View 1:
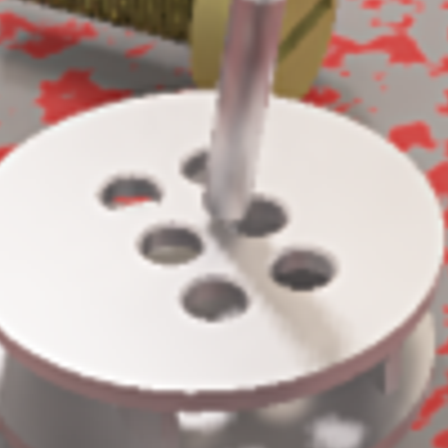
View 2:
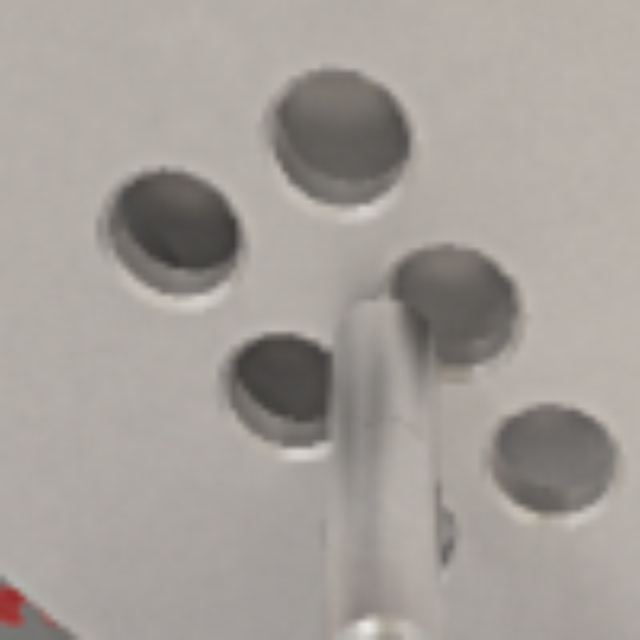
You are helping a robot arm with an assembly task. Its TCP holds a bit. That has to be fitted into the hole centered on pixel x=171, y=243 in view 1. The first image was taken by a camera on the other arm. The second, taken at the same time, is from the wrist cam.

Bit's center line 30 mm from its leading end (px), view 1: (249, 56)
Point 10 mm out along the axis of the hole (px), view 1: (169, 194)
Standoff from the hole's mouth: 2.0 mm
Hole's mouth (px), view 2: (287, 398)

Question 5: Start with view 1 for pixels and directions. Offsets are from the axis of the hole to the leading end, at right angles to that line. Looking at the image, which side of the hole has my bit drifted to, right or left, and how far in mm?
Right, 9.3 mm
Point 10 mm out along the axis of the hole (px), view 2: (267, 468)
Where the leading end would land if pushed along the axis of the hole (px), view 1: (225, 218)
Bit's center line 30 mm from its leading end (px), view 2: (383, 562)
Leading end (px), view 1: (225, 209)
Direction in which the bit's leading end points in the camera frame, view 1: [-0.13, 0.71, 0.70]
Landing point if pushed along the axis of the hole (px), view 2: (387, 327)

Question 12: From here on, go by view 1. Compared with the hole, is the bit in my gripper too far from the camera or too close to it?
It's too far from the camera.

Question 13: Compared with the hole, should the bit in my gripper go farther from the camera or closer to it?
It should go closer to the camera.
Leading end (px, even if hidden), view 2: (383, 341)

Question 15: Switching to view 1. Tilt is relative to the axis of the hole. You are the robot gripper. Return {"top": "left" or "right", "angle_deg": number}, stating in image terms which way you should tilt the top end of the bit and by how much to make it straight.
{"top": "left", "angle_deg": 8}
